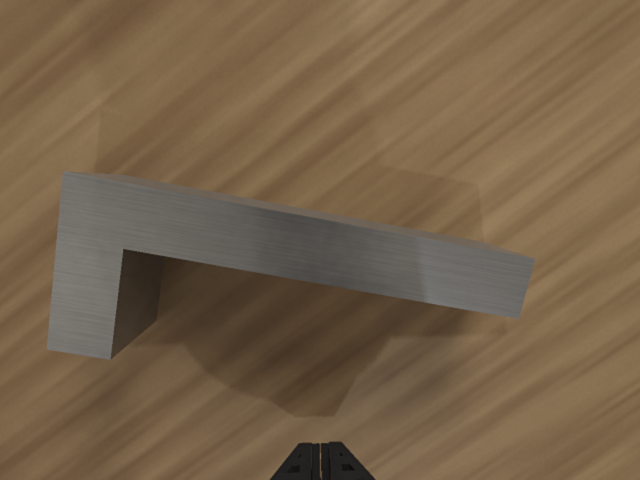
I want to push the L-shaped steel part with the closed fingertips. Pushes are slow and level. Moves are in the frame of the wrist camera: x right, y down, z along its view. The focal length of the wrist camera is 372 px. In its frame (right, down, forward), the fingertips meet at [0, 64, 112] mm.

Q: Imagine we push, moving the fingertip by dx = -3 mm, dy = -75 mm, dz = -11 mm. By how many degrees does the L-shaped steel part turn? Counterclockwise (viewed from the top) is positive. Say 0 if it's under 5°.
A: 26
